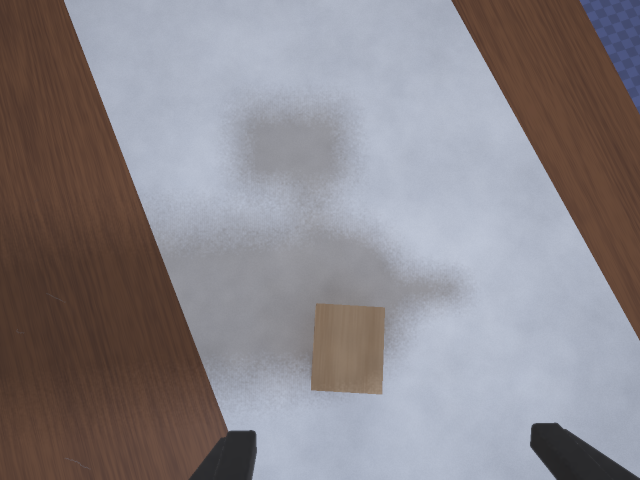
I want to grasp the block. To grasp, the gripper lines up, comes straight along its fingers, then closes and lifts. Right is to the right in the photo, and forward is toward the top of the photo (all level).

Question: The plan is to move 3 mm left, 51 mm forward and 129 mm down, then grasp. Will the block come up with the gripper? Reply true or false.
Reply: false

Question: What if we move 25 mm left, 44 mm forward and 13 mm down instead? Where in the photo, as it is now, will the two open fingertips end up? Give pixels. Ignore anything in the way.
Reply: (181, 277) and (416, 273)

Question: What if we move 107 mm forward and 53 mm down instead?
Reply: (278, 138) and (448, 137)

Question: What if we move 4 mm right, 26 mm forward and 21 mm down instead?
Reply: (278, 336) and (502, 332)

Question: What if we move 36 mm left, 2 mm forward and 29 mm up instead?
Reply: (59, 467) and (422, 457)

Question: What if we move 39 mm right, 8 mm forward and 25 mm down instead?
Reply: (387, 393) and (608, 388)
